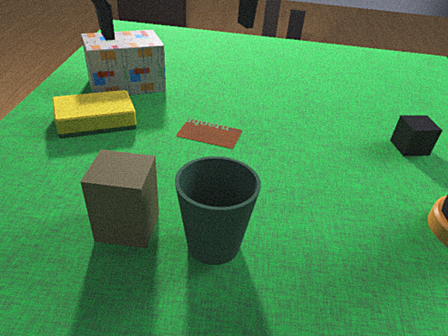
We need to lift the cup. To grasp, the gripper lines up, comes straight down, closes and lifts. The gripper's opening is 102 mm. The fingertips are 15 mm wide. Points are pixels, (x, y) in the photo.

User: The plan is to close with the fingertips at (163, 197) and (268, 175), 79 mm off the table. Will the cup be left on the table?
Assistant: No
